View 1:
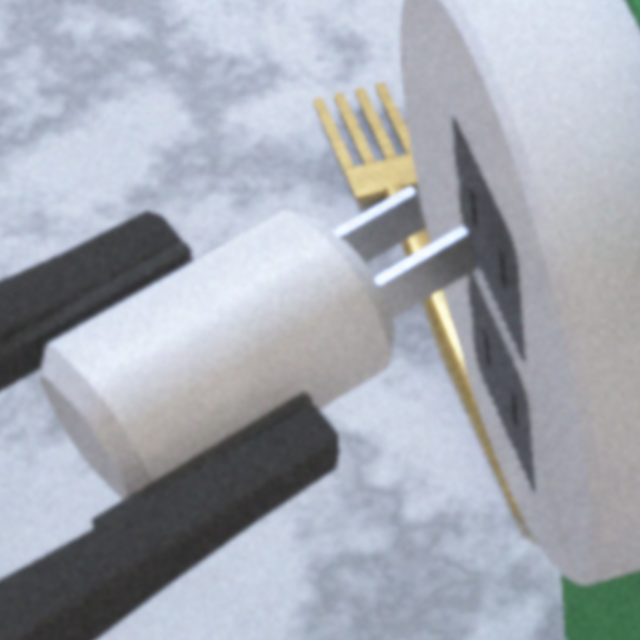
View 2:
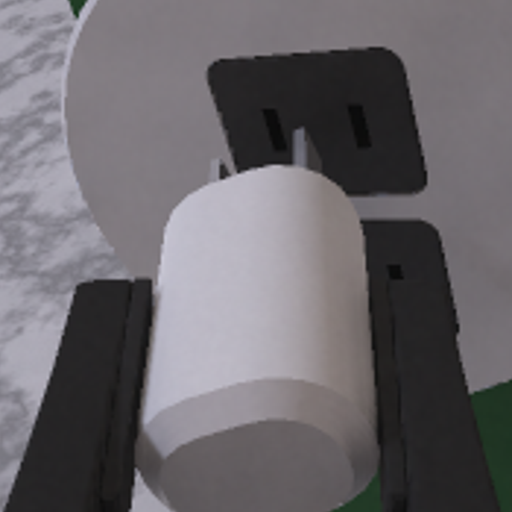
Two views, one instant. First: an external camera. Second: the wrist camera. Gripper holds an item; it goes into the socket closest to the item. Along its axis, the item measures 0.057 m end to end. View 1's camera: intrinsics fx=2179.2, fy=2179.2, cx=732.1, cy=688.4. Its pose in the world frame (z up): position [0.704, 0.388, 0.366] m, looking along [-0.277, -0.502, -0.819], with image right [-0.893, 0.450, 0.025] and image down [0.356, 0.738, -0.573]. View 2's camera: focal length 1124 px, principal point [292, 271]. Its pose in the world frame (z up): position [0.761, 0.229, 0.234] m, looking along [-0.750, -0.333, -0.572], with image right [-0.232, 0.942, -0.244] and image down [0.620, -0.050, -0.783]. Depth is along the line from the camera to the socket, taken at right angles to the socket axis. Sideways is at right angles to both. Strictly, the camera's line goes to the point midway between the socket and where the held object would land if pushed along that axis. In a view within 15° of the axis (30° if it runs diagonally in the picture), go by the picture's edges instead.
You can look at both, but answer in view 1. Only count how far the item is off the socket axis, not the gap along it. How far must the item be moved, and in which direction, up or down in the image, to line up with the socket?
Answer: 3.1 mm down

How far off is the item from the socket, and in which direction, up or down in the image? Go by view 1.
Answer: 3.1 mm up

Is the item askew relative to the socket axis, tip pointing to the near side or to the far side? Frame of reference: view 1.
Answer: far side

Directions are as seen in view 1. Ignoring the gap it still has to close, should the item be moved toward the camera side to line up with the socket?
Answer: Yes

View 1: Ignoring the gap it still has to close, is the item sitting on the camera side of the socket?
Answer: No

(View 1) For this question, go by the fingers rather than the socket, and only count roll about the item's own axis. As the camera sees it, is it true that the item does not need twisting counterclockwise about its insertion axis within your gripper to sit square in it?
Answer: Yes

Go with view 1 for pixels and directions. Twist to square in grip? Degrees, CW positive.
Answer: +23°

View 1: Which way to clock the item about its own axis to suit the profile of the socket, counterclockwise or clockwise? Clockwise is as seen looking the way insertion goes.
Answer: clockwise

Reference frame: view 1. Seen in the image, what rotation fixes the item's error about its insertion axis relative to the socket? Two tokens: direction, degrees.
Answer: clockwise 8

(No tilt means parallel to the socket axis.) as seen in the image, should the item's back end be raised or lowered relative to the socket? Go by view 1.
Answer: it should be raised.

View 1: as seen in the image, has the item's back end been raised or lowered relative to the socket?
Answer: it's been lowered.
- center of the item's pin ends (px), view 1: [445, 226]
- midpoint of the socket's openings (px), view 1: [488, 240]
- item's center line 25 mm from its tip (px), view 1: [293, 315]
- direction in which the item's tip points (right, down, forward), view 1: [0.77, -0.55, 0.33]
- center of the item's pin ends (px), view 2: [266, 160]
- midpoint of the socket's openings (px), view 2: [316, 128]
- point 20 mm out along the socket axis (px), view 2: [269, 212]
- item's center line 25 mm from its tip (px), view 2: [262, 275]
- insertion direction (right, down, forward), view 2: [0.32, -0.62, 0.72]
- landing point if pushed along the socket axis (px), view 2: [276, 144]
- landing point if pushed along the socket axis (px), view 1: [474, 219]
